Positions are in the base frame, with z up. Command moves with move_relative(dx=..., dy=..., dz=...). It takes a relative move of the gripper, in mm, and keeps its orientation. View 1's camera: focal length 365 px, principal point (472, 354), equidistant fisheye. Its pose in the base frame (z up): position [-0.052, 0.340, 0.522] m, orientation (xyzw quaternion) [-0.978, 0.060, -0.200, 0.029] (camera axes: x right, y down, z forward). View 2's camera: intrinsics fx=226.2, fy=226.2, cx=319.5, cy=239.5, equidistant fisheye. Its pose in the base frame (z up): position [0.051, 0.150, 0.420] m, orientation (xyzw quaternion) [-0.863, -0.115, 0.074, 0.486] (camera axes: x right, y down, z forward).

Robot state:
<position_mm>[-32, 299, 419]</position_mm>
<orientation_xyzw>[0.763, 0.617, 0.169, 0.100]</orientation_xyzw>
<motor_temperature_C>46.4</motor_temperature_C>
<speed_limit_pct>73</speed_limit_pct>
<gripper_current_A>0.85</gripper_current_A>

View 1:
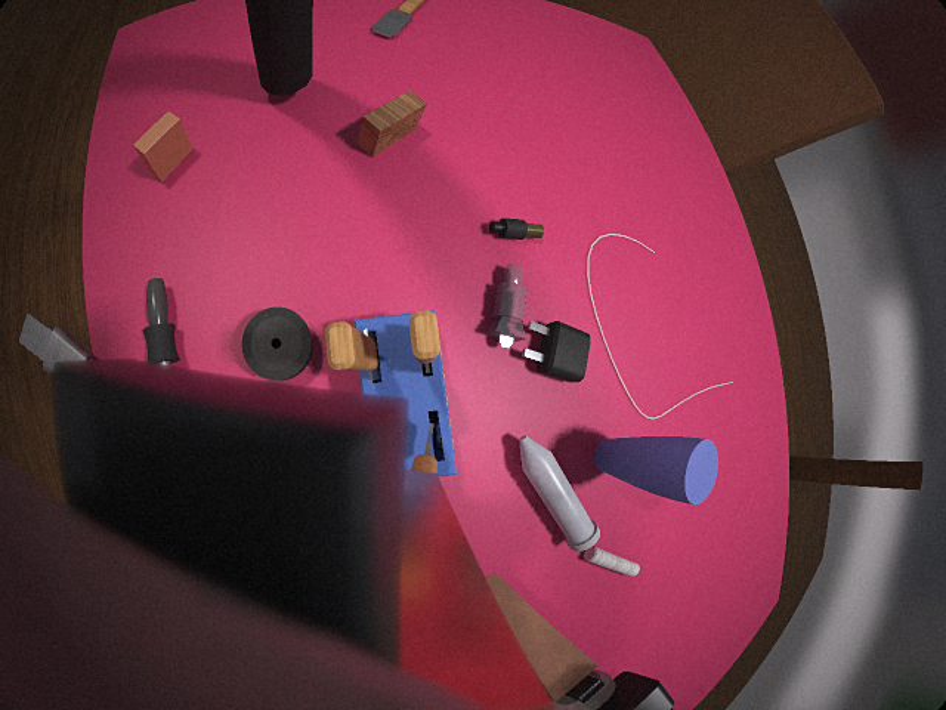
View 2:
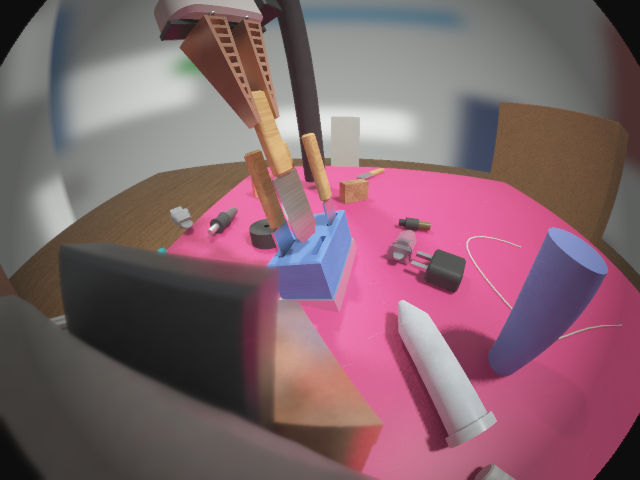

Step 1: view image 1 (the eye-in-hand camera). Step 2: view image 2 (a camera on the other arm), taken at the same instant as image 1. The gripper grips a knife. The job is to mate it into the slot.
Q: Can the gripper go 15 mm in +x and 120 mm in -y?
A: move_relative(dx=15, dy=-120, dz=0)
